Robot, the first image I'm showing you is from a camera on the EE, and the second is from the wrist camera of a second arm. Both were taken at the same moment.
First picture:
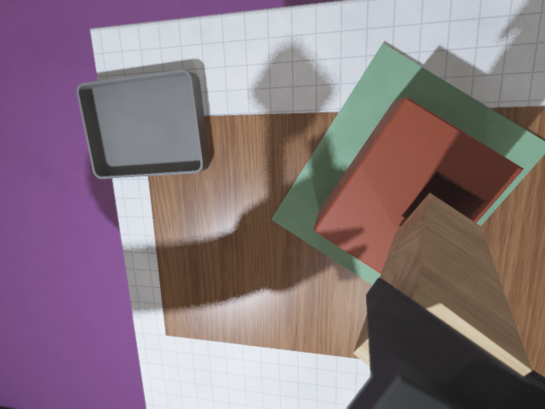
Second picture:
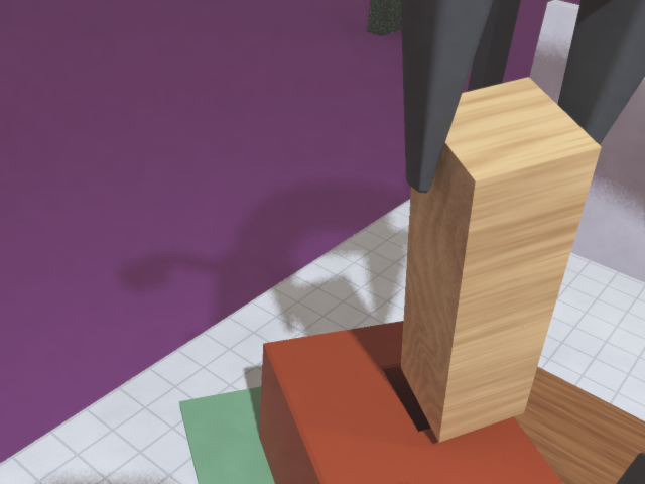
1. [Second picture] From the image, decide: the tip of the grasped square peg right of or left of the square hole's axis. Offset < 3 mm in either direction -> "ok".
right
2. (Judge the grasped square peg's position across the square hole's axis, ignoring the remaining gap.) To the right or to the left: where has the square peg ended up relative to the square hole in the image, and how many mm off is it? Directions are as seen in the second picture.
To the right, 9 mm
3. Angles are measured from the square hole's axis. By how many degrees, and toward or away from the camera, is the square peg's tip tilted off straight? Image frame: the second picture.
14 degrees, away from the camera.
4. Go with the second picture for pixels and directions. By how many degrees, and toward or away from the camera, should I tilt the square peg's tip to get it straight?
14 degrees, toward the camera.
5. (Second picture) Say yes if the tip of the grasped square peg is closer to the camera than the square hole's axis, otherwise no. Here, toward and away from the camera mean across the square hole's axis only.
yes
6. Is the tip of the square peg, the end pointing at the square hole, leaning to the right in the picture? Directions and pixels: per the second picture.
Yes
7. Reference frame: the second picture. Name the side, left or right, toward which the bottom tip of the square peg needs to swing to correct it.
left
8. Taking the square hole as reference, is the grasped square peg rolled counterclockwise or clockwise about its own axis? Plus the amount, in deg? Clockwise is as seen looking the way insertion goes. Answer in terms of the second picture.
0°
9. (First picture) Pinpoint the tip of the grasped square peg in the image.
[435, 229]
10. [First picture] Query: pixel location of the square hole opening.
[442, 208]
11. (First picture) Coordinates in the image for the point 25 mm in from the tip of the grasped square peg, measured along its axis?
[435, 242]
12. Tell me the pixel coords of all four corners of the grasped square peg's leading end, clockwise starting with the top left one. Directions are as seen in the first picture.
[429, 192], [481, 226], [441, 265], [395, 233]
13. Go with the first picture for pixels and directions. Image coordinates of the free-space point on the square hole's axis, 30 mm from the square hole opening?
[456, 220]
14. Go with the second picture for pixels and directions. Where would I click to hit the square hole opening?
[439, 389]
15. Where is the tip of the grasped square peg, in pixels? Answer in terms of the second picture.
[460, 389]
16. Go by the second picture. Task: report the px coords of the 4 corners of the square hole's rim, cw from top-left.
[382, 367], [456, 354], [498, 412], [418, 429]
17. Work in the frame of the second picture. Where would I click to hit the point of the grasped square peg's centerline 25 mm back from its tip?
[466, 355]
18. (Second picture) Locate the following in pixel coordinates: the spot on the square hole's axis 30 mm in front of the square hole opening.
[450, 338]
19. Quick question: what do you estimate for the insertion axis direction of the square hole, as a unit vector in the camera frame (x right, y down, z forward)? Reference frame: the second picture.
[-0.08, 0.84, 0.54]
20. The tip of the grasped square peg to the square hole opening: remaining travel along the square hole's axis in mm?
13 mm
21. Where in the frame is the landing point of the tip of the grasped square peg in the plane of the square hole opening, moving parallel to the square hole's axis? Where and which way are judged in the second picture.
[455, 411]
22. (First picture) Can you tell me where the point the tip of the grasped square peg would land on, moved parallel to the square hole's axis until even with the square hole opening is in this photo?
[430, 224]
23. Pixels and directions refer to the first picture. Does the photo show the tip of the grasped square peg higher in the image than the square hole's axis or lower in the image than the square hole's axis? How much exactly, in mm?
12 mm lower
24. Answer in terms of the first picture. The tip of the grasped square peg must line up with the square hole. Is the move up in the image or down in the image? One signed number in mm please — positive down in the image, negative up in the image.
-12
